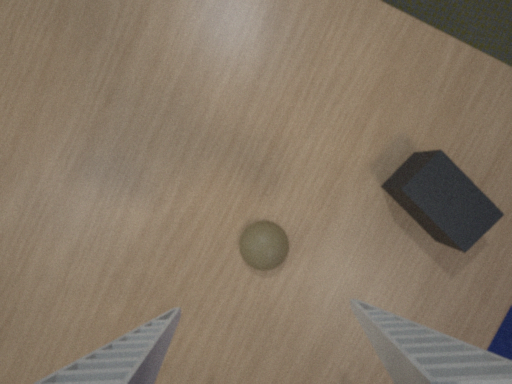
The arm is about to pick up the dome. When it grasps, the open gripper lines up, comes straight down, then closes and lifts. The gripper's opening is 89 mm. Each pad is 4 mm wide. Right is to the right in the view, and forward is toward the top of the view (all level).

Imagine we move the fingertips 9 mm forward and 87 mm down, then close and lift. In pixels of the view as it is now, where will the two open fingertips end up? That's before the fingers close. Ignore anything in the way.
(205, 251) and (316, 245)

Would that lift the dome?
No

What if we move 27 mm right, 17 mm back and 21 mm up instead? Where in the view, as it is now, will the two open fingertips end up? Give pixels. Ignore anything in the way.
(229, 366) and (420, 357)

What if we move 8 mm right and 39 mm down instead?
(206, 284) and (343, 277)

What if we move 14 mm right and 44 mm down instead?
(217, 281) and (351, 275)

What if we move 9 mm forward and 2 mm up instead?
(179, 297) and (351, 288)

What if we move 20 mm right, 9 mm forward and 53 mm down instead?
(228, 263) and (356, 257)

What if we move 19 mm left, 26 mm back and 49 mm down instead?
(170, 315) and (300, 309)

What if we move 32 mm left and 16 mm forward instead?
(118, 281) and (288, 272)
